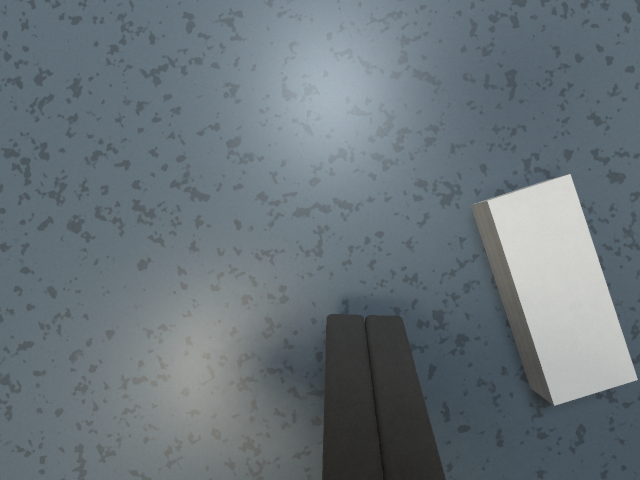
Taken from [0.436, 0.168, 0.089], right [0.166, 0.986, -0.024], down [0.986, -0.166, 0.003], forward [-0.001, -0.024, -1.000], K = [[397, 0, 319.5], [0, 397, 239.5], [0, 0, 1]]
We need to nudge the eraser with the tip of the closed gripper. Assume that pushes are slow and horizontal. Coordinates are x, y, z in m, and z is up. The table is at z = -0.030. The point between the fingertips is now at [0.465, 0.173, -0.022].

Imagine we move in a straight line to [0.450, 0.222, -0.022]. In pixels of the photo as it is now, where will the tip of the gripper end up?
[530, 255]

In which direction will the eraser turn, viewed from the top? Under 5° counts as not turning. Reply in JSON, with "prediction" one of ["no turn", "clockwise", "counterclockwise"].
{"prediction": "clockwise"}

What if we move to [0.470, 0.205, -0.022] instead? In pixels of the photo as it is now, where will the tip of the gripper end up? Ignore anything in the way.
[479, 334]

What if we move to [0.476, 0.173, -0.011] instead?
[373, 390]

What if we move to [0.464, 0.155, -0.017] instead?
[299, 349]
